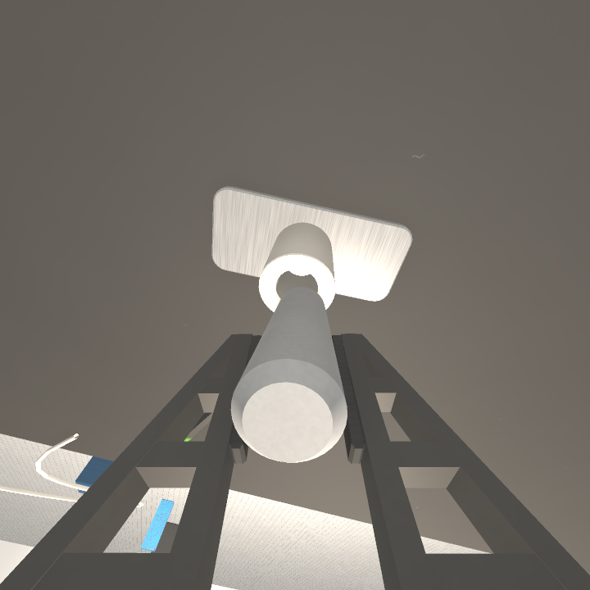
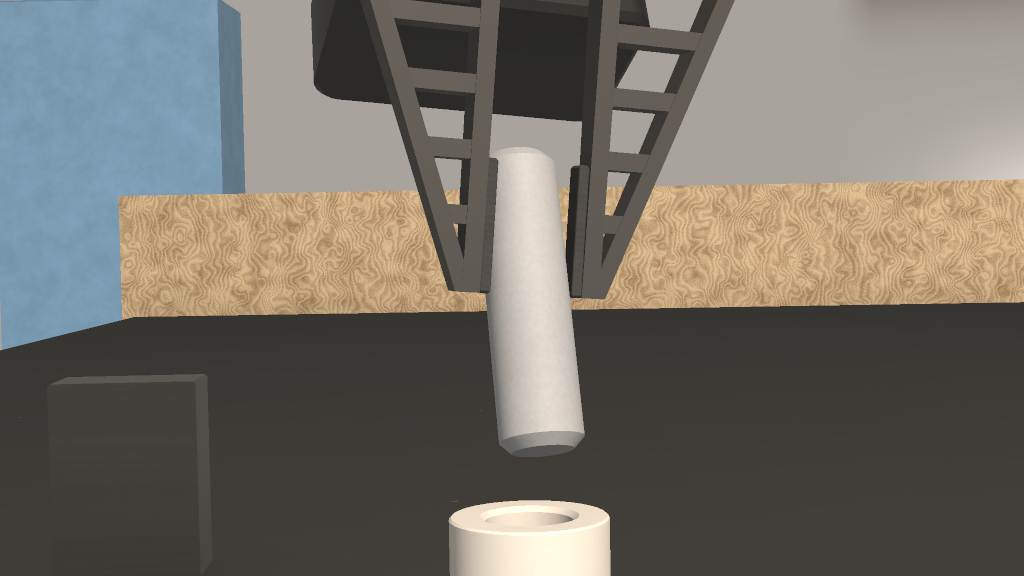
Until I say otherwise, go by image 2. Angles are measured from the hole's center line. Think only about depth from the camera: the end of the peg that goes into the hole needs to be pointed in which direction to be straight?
Away from the camera
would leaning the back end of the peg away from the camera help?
no
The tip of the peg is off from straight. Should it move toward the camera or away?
away
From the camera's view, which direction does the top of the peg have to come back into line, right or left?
Right
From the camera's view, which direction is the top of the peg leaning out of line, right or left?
Left
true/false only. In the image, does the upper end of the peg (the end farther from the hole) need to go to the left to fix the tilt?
false
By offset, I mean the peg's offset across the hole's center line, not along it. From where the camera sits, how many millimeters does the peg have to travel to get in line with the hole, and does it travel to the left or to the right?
2.6 mm, to the left
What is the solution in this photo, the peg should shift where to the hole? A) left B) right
A
